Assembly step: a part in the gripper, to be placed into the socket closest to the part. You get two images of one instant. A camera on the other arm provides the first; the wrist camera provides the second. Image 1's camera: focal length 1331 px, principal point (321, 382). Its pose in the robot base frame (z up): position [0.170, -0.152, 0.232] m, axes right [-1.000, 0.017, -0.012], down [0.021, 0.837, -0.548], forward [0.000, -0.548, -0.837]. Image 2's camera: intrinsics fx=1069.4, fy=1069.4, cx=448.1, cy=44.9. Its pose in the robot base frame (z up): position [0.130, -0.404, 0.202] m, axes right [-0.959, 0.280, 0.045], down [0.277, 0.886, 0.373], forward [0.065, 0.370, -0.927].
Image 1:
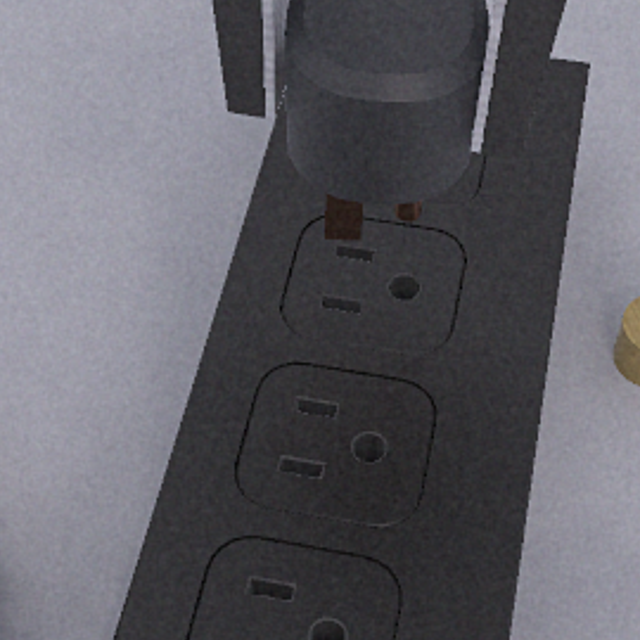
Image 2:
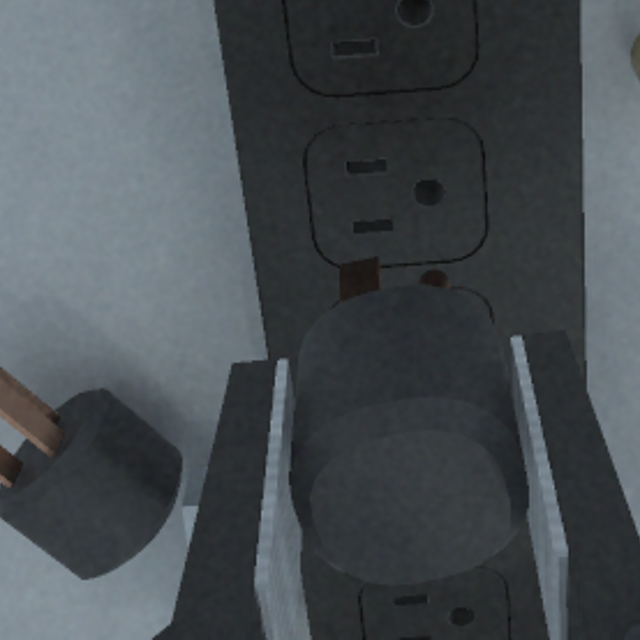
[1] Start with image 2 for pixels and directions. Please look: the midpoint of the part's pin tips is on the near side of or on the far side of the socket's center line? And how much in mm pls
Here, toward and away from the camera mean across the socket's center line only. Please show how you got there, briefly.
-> Image 2: tip at (399, 287), socket at (397, 195)
Image 1: tip at (374, 210), socket at (374, 281)
Let g be the gap along the axis, d the offset away from image 2's camera, and s the offset to the right in image 2
s ≈ 0.3 mm
In image 2 it looks 15.0 mm out along the axis: 0.5 g + 0.87 d = 15.0
In image 1 it looks 12.4 mm out along the axis: 0.61 g - 0.77 d - 0.18 s = 12.4
Solving: g = 24.4 mm, d = 3.2 mm
Answer: far side, 3.2 mm
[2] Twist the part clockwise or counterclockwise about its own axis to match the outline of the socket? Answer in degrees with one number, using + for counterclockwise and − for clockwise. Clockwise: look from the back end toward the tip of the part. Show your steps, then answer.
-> Across its tip, its midline runs from (350, 297) to (447, 276)
Matched to the socket, that would run from (349, 291) to (448, 282)
So it's rolled about 8° counterclockwise
Answer: -8
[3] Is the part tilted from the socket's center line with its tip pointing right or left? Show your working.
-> Tip at (399, 287)
30 mm back along its center line: (406, 416)
If it were straight, that would be at (399, 411)
The difference has a component of 7.0 px right
At about 7.14 px/mm, that's 7.0 / 7.14 = 1.0 mm
Its back end leans asin(1.0 / 30) = 2° that way, so its tip points left
Answer: left
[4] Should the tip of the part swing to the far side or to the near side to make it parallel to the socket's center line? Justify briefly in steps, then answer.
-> If it were straight, the part would be seen about 35° from end-on
It's seen about 36° from end-on
Its back end leans 36 - 35 = 1° to the far side, so its tip points to the near side
Answer: far side
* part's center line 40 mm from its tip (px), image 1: (386, 43)
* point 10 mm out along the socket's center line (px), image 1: (375, 248)
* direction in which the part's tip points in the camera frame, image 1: [-0.01, 0.52, 0.86]
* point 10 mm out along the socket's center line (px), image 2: (397, 224)
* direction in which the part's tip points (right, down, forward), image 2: [-0.08, -0.40, 0.91]
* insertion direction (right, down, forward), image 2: [-0.05, -0.37, 0.93]
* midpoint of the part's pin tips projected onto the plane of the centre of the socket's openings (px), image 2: (398, 210)
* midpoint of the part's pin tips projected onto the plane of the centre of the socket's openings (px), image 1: (371, 294)
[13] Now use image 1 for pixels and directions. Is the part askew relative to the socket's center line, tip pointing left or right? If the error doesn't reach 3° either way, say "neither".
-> neither
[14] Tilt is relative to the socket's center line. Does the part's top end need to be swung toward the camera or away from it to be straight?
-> The top end needs to be swung away from the camera.
